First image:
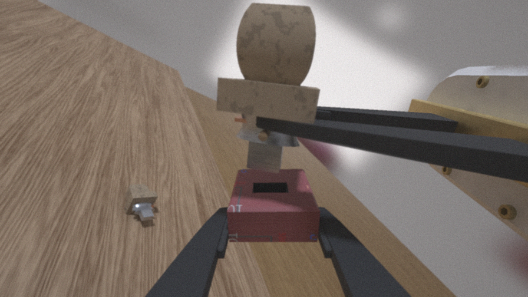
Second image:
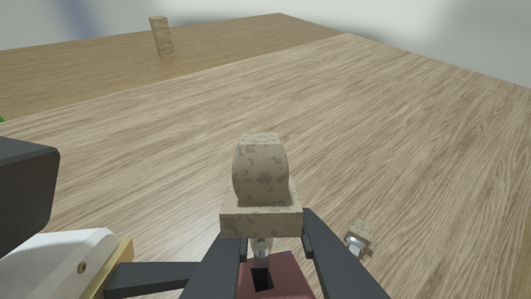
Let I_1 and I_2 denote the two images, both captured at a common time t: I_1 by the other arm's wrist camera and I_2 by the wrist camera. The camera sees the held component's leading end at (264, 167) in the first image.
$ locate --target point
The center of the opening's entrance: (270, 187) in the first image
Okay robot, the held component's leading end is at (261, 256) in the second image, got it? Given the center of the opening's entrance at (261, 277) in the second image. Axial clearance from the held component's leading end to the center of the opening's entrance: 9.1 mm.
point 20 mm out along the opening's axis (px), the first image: (270, 145)
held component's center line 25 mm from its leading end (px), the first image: (270, 111)
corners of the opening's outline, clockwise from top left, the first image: (254, 183), (286, 182), (288, 192), (253, 192)
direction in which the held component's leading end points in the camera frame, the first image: [-0.11, 0.94, 0.32]
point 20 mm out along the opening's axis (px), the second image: (259, 240)
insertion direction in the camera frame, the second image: [0.06, 0.98, 0.20]
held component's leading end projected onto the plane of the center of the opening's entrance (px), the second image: (262, 273)
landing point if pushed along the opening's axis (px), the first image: (264, 186)

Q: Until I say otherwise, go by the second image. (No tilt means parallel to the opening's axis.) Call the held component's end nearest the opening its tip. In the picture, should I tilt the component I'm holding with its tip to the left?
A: No

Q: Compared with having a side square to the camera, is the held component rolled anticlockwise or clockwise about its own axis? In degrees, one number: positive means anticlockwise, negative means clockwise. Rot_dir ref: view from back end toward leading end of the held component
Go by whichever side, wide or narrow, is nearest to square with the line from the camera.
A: 0

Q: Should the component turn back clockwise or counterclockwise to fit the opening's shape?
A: counterclockwise

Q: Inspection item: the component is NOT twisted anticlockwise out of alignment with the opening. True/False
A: True

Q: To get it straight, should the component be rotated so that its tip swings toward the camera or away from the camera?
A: Toward the camera

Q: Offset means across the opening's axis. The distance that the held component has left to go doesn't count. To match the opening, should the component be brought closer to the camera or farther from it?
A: Closer

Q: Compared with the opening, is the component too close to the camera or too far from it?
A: Too far

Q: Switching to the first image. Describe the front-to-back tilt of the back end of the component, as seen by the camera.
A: Leaning away from the camera

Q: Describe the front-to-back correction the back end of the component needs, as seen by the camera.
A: Leaning toward the camera

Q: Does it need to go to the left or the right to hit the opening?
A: right

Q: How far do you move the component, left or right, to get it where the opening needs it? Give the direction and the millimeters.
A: 2.8 mm right
